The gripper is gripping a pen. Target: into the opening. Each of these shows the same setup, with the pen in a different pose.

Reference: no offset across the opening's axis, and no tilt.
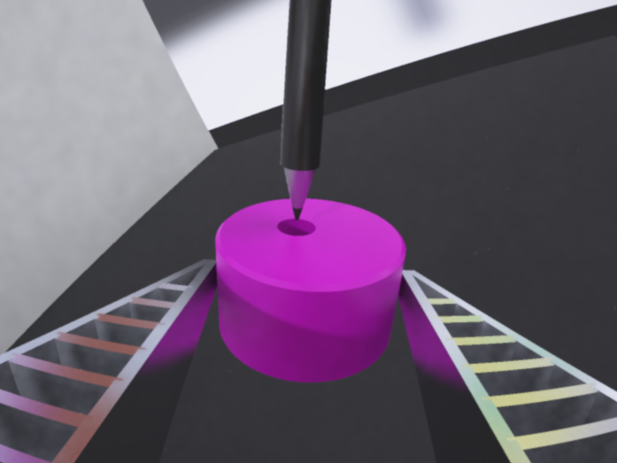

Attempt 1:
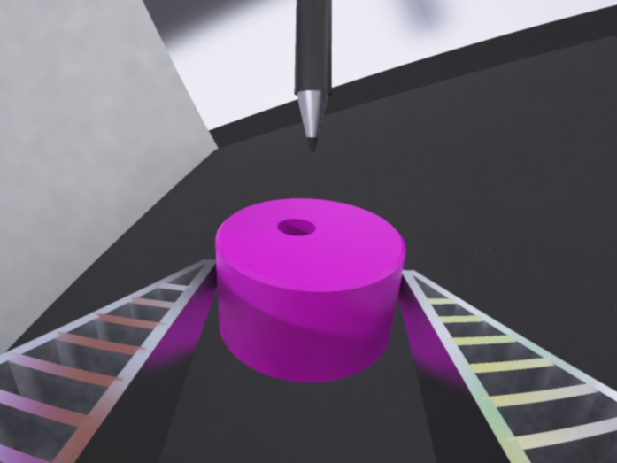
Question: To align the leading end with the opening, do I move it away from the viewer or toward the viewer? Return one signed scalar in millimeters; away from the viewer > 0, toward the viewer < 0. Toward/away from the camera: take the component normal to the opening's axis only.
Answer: -3.1
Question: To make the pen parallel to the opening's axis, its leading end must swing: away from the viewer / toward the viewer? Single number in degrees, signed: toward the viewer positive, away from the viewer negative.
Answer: -21.6
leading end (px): [312, 152]

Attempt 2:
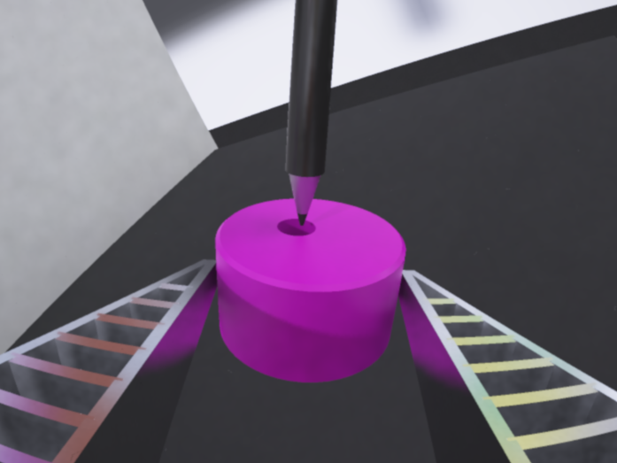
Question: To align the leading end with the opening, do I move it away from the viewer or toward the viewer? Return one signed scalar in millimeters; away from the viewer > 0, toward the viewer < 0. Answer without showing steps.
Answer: 0.3
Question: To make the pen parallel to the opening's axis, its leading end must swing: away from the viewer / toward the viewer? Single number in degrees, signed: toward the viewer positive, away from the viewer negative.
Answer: 0.1
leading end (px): [301, 225]

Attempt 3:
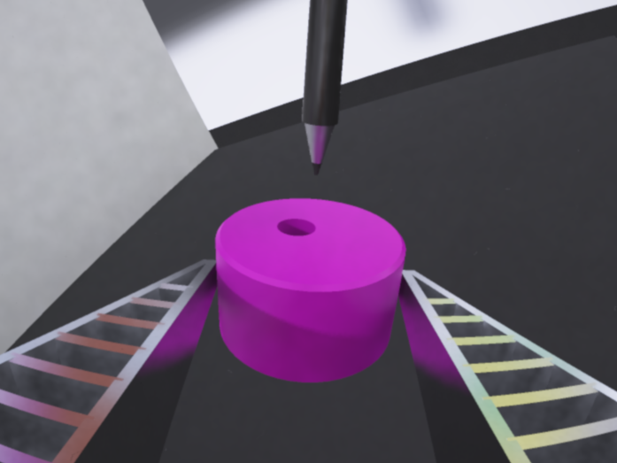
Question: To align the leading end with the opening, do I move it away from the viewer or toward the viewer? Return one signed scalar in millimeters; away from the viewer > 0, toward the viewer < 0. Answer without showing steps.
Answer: -12.0
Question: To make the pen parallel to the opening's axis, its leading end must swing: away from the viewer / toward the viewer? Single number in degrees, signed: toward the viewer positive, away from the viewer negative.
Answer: 0.0
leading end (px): [316, 174]

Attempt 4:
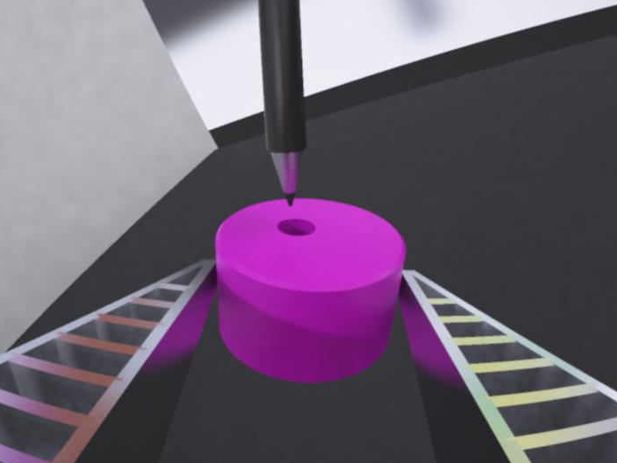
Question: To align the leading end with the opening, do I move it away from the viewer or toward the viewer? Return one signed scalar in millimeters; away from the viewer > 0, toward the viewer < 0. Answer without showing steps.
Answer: 0.8
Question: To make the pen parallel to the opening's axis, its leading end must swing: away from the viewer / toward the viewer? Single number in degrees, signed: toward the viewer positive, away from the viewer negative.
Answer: -1.7
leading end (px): [290, 205]

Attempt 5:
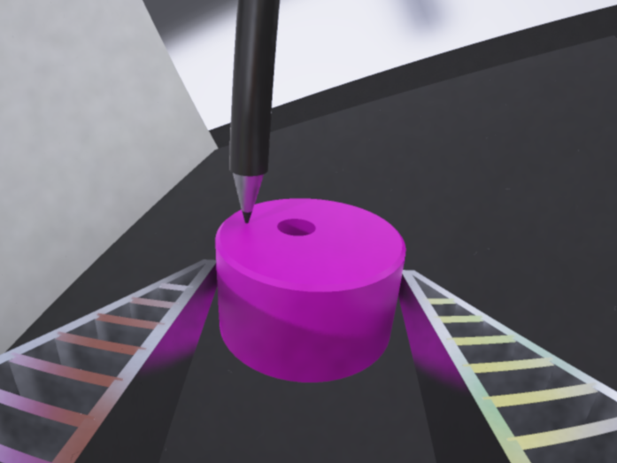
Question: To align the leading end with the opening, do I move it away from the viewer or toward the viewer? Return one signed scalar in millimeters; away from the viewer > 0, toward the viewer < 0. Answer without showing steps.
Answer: -1.4
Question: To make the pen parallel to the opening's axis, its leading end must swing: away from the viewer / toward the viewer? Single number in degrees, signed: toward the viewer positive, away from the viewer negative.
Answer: 1.8
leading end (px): [246, 222]

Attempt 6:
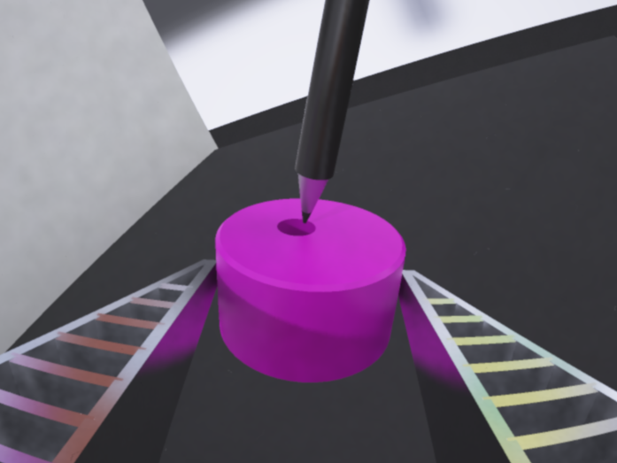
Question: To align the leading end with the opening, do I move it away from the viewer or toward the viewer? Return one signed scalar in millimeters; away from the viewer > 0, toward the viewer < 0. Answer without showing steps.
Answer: -1.3
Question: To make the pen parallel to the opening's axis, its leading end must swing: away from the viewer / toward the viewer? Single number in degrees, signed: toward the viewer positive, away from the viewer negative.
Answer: 5.6
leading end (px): [304, 222]

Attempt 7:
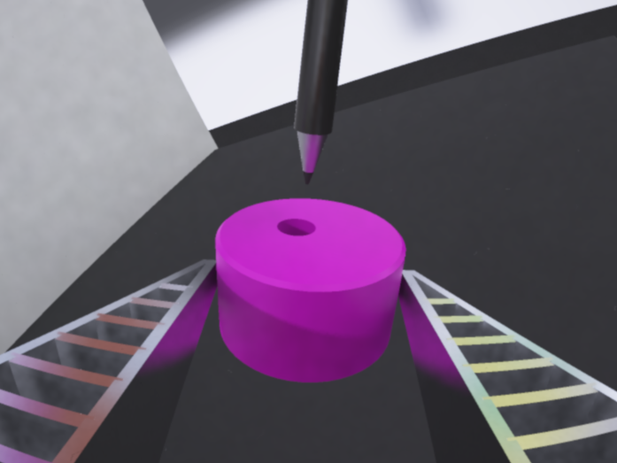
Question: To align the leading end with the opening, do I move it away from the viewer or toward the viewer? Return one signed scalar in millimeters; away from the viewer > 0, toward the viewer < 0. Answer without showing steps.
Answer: -6.5
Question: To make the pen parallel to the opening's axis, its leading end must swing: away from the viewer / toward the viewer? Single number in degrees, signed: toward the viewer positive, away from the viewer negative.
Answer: 2.1
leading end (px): [307, 183]
